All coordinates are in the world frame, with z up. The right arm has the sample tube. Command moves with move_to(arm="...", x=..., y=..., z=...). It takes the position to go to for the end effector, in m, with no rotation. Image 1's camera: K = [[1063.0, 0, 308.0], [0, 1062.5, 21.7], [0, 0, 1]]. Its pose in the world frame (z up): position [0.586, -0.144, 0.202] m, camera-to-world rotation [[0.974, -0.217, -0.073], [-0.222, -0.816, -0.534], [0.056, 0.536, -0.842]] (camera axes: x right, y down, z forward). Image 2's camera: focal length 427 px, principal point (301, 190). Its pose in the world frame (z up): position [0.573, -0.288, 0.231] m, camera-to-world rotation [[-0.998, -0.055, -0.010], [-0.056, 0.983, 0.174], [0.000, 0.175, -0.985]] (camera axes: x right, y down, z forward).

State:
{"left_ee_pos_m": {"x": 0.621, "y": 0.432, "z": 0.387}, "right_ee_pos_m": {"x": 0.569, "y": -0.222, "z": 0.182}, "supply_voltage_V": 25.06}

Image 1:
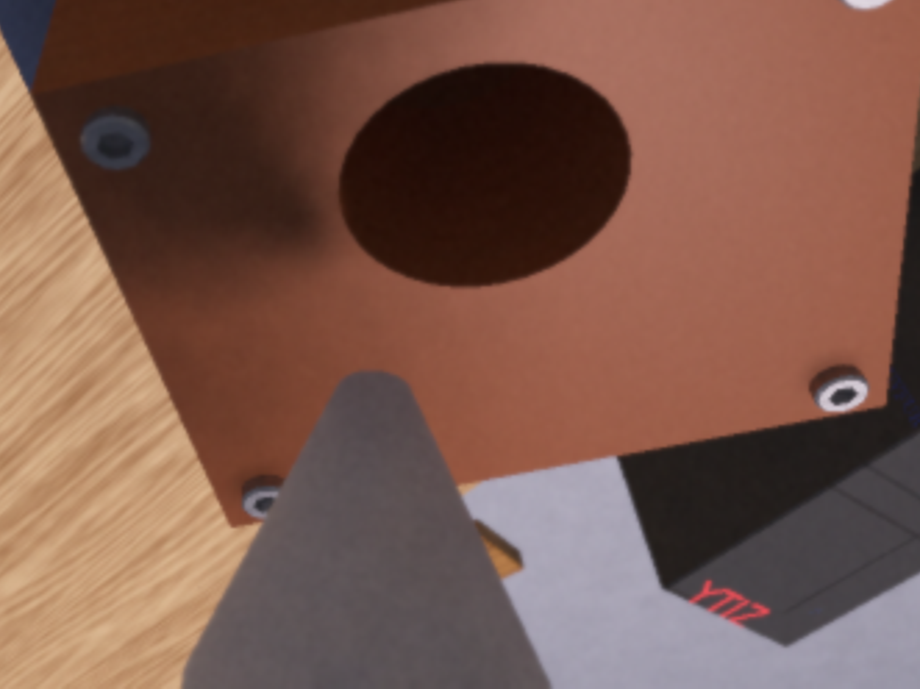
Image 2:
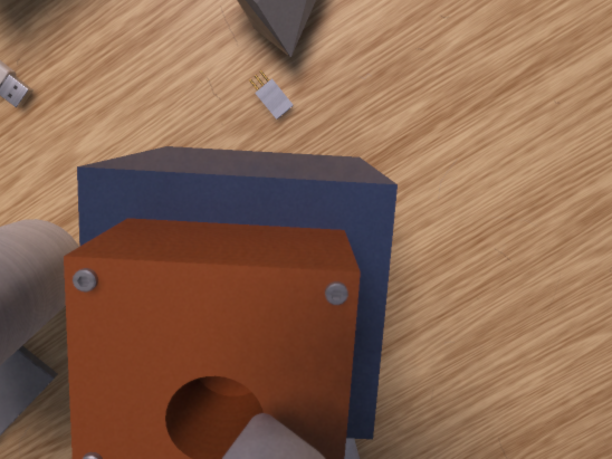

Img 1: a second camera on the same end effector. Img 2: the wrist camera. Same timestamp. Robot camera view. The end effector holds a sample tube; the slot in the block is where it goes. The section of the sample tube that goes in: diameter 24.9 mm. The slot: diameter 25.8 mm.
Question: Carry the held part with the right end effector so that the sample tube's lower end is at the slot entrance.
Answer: move_to(arm="right", x=0.582, y=-0.213, z=0.170)
